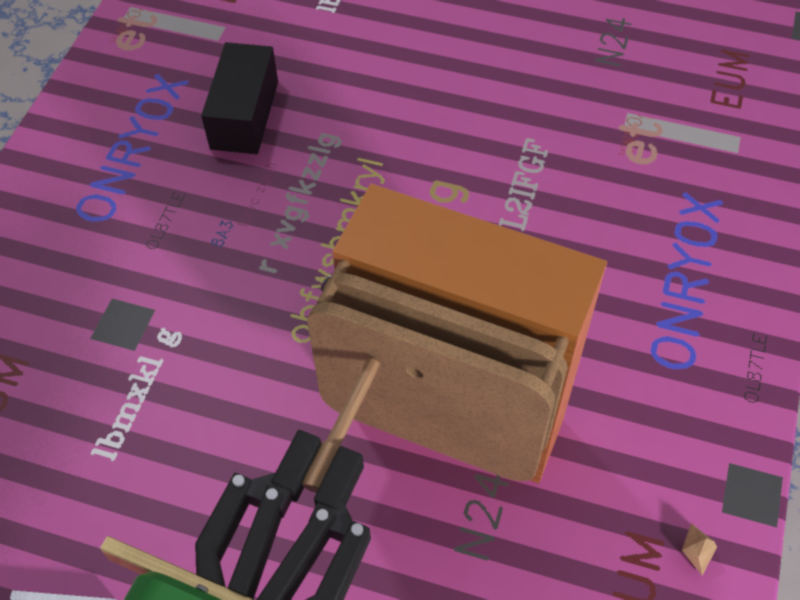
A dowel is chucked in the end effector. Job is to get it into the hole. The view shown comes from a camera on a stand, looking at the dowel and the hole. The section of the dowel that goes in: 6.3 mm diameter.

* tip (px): (374, 360)
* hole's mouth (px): (414, 373)
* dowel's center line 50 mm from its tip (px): (325, 458)
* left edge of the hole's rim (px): (407, 369)
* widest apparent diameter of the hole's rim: 17 px
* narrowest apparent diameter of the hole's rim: 7 px
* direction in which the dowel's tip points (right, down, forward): [0.39, -0.78, 0.49]
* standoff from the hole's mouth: 1.7 mm
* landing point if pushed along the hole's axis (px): (376, 357)
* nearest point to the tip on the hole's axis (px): (413, 376)
